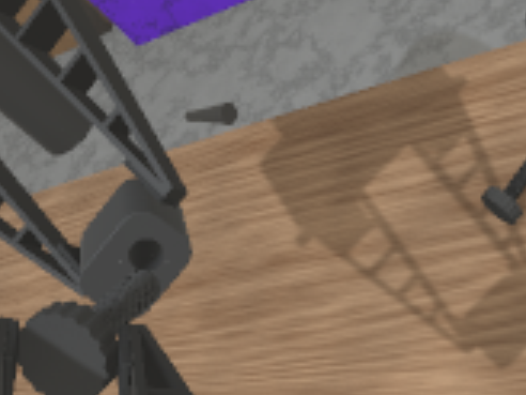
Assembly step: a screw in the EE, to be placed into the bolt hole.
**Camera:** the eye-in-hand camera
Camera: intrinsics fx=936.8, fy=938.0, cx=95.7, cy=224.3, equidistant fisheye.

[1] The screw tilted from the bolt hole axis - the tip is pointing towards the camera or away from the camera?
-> away

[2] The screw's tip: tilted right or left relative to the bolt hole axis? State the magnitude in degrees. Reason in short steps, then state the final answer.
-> Tip at (143, 285)
30 mm back along its center line: (82, 340)
If it were straight, that would be at (151, 351)
The difference has a component of 67.3 px left
At about 5.24 px/mm, that's 67.3 / 5.24 = 12.8 mm
Its tail end leans asin(12.8 / 30) = 25° that way, so its tip points right
So: right, 25°

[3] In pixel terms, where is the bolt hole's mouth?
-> (146, 255)

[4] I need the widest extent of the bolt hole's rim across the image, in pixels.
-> 35 px

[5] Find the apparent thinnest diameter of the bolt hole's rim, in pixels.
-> 32 px

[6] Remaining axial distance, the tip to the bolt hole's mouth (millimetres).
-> 12.8 mm

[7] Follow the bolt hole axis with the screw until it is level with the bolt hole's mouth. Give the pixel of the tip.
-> (141, 261)
